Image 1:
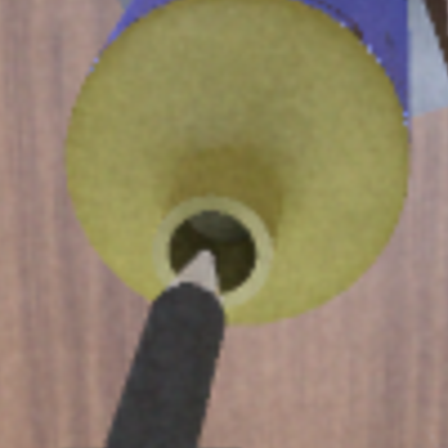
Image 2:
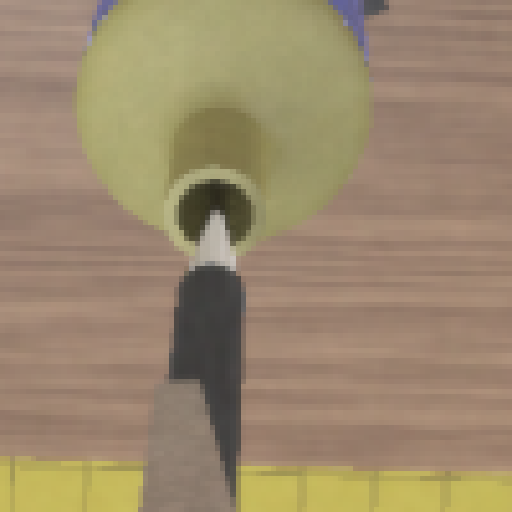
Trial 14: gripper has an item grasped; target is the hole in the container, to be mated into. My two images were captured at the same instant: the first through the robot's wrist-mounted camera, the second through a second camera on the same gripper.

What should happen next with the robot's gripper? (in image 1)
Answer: It's lined up and straight, so push it straight in.

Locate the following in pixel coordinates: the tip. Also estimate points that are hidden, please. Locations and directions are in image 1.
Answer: (205, 256)

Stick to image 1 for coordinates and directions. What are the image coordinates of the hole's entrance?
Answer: (212, 253)

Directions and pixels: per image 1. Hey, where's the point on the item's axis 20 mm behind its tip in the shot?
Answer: (185, 325)

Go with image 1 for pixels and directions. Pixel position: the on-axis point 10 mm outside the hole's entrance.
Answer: (203, 285)

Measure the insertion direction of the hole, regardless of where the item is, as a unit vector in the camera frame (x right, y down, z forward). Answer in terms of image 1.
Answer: [0.01, -0.41, 0.91]

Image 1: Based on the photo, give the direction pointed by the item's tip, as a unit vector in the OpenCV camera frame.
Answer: [0.01, -0.41, 0.91]

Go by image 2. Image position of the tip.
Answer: (216, 217)

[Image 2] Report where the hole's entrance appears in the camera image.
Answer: (214, 214)

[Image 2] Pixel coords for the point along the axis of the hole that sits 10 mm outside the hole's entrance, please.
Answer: (211, 253)

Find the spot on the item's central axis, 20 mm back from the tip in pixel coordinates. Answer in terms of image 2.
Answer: (210, 300)

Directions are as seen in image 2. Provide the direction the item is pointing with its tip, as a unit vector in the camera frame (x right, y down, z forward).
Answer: [-0.01, -0.32, 0.95]

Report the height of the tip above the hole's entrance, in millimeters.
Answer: 1.9

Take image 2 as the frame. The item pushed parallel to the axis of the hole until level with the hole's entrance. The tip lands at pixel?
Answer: (217, 210)

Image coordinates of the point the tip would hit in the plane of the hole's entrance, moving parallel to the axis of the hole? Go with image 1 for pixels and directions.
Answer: (206, 250)
